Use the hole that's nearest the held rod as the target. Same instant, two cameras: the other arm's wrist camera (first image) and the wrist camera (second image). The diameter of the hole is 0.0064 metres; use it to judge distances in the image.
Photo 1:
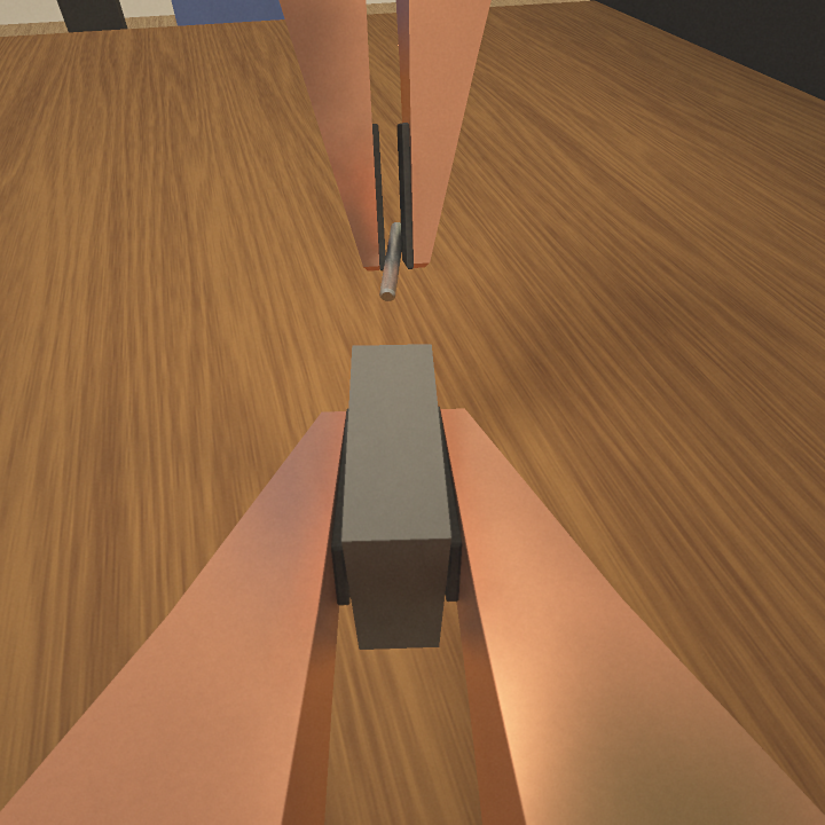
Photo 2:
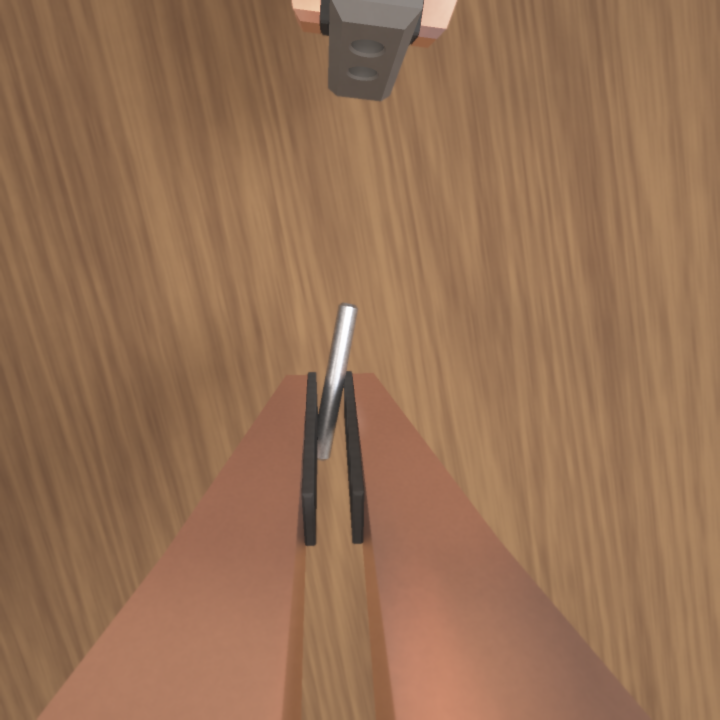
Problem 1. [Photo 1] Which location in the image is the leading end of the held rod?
(387, 296)

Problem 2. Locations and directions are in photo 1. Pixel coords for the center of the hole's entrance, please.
(395, 416)

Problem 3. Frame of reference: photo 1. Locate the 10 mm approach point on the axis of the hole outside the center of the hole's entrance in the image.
(394, 387)

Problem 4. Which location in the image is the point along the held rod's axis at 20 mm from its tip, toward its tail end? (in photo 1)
(392, 259)

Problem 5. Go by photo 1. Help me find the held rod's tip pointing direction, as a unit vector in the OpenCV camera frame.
[-0.07, 0.75, -0.65]

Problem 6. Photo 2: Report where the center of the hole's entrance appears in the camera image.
(362, 73)

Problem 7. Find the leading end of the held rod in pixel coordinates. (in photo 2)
(348, 303)

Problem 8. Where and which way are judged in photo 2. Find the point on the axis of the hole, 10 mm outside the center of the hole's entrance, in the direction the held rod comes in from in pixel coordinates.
(358, 121)

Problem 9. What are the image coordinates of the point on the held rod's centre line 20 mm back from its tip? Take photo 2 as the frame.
(334, 383)

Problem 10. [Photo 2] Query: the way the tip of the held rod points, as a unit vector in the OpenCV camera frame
[0.19, -0.97, -0.12]

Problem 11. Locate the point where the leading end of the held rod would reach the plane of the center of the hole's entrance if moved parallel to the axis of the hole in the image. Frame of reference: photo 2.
(368, 76)

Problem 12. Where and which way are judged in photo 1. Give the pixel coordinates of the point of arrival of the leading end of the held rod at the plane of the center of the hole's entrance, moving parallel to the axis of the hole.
(389, 419)

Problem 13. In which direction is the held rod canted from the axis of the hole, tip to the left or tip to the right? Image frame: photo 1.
Left

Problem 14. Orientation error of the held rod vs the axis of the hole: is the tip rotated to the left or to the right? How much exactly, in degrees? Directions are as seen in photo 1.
5.9 degrees left

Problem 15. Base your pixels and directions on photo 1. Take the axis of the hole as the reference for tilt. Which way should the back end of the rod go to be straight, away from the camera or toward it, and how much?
Away from the camera, 2.7 degrees.

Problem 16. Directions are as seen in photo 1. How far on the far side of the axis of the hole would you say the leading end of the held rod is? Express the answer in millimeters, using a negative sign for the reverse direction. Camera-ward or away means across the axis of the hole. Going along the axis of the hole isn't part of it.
+0.8

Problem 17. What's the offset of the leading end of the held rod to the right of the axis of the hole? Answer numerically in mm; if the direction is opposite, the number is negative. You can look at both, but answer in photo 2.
+1.3

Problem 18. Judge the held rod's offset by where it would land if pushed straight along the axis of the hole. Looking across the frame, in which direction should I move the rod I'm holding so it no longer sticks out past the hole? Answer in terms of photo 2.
To the left.
